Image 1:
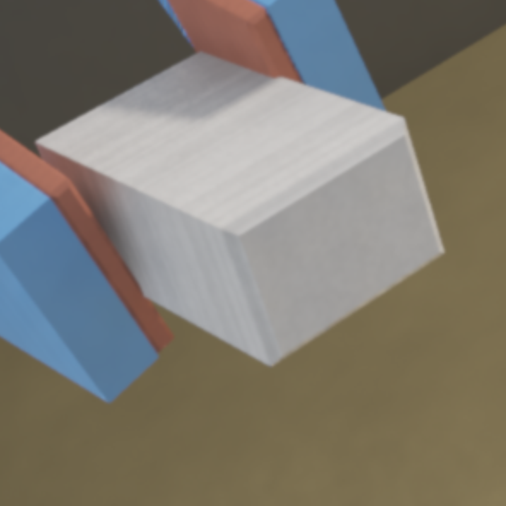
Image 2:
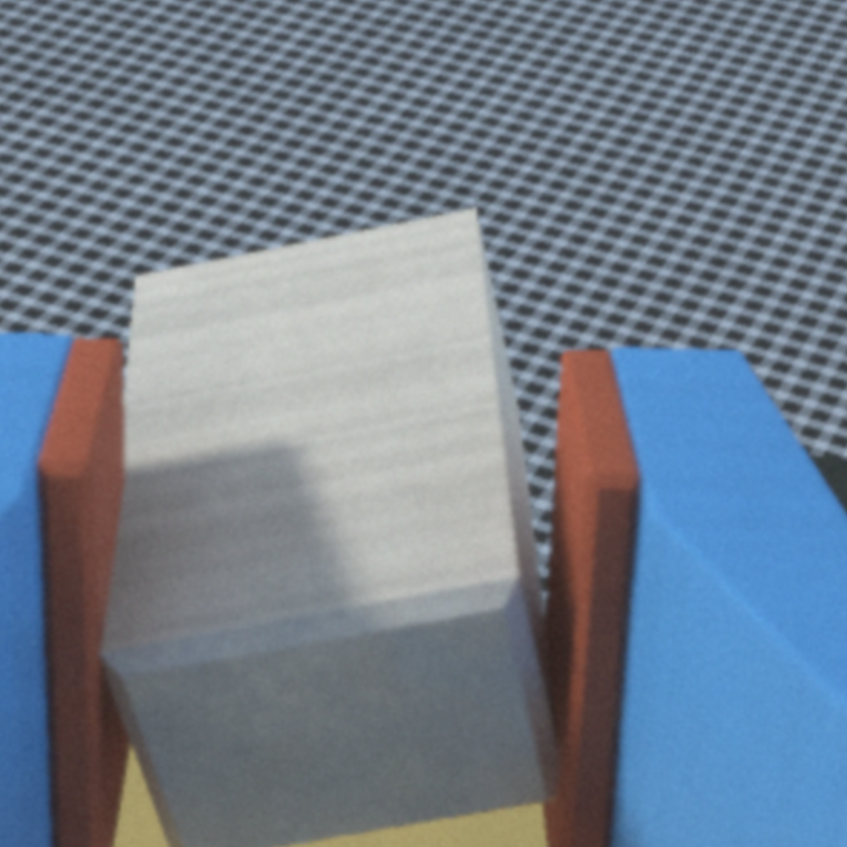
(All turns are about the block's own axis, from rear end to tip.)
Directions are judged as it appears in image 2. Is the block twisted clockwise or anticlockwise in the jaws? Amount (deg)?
Anticlockwise, 13.5 degrees
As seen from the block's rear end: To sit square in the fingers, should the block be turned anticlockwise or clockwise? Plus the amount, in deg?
Clockwise, 13.5 degrees
